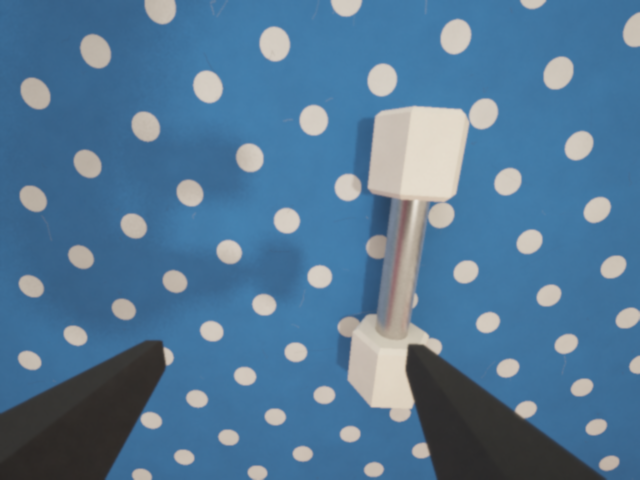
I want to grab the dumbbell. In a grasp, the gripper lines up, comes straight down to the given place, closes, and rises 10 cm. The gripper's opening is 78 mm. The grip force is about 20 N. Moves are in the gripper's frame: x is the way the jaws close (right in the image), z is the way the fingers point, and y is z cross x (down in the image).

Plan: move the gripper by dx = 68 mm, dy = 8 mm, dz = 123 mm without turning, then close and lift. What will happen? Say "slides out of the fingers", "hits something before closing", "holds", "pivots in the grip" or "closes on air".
holds

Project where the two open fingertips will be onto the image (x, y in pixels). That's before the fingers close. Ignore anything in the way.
[343, 255] and [449, 257]

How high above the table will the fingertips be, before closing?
11 mm

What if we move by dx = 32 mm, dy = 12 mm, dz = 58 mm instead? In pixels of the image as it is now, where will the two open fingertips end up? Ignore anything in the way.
[285, 301] and [432, 303]

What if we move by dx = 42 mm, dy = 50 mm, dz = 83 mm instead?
[306, 336] and [427, 337]

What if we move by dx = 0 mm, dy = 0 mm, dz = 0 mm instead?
[164, 353] and [406, 356]

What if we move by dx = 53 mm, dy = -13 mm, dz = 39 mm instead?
[326, 271] and [503, 273]
